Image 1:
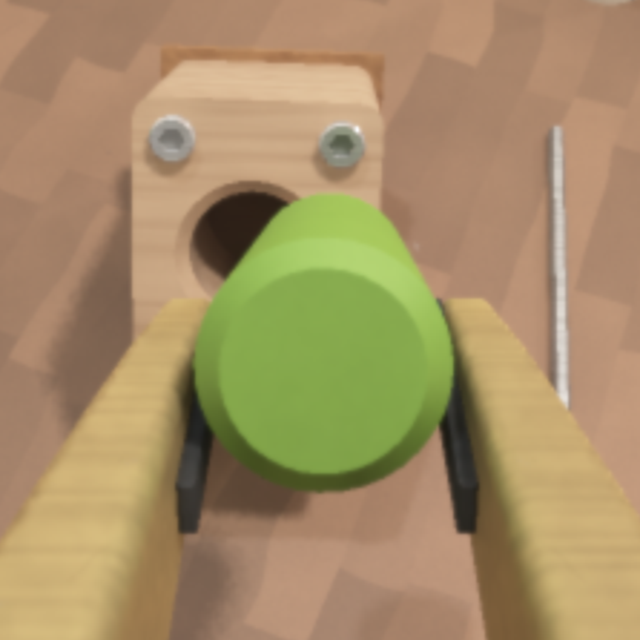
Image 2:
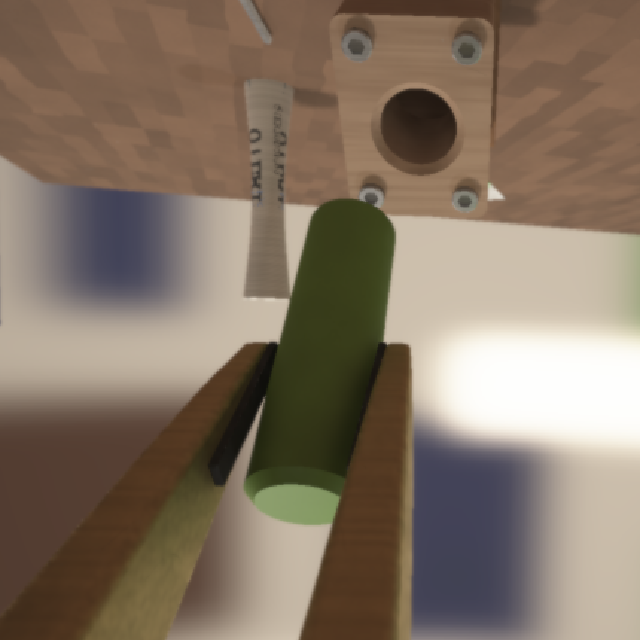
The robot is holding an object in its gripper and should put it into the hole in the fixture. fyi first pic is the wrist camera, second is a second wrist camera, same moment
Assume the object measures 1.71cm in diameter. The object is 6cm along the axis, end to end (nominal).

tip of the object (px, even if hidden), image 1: (330, 268)
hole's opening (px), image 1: (251, 256)
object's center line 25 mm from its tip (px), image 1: (328, 298)
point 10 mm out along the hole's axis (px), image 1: (247, 277)
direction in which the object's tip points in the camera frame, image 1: [0.01, -0.10, 0.99]
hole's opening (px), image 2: (417, 131)
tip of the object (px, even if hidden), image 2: (354, 227)
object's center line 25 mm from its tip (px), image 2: (336, 321)
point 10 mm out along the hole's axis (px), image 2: (413, 150)
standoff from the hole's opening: 30 mm
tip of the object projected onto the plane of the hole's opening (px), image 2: (374, 160)
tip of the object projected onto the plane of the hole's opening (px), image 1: (329, 208)
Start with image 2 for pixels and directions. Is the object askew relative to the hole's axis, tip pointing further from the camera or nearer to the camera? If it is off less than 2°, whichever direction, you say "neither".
nearer
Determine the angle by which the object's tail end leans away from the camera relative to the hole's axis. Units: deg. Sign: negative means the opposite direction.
9
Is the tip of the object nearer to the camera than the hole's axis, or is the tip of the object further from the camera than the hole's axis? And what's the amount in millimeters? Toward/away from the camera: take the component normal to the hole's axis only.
10 mm further
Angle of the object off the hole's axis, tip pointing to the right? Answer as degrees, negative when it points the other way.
-4
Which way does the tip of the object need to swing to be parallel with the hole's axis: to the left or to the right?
right
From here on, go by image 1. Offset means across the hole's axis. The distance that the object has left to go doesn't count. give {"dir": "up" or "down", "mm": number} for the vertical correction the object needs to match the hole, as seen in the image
{"dir": "down", "mm": 7}
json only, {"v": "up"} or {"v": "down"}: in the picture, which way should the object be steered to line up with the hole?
{"v": "down"}
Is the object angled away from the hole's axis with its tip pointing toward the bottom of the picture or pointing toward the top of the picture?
down
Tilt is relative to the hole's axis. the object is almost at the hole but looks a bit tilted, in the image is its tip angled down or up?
its tip is angled down.
